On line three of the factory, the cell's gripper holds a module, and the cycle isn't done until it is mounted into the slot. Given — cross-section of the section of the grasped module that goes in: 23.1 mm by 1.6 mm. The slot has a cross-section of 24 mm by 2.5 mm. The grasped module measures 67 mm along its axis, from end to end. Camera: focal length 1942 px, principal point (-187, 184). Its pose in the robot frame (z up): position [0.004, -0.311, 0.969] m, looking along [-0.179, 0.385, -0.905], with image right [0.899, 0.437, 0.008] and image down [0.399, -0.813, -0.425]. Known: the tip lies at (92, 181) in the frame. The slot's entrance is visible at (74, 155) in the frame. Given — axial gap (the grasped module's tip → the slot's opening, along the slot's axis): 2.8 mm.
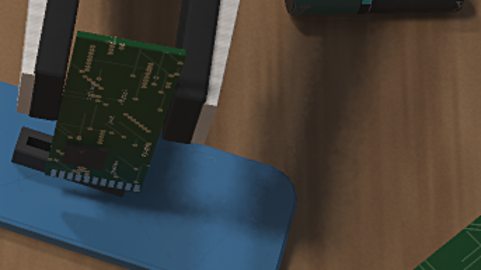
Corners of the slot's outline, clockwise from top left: (28, 136), (123, 165), (120, 174), (25, 144)
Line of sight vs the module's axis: 27 deg
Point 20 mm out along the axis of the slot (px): (85, 117)
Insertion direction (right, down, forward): [-0.01, 0.42, 0.91]
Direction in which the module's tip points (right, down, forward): [0.01, 0.43, 0.90]
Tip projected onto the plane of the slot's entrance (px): (90, 186)

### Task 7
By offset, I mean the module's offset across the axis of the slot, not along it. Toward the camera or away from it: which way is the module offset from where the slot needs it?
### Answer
Toward

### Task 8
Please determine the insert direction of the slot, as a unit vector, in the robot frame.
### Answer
[0.00, 0.00, -1.00]

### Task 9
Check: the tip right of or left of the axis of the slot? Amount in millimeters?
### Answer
Right, 6 mm

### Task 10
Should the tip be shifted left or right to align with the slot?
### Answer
Left

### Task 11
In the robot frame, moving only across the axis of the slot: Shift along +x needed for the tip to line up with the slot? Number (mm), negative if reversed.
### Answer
-7

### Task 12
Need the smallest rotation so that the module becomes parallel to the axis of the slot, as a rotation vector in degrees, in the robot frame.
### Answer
[0, 1, 0]

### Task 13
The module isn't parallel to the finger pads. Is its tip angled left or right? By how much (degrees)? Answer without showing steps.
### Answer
Left, 1 deg

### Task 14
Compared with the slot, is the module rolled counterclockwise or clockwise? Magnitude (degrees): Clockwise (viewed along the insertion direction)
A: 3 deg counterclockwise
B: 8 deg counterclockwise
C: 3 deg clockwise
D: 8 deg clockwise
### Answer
B

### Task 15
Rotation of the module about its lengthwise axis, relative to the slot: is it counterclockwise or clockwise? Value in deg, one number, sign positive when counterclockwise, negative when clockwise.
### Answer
8
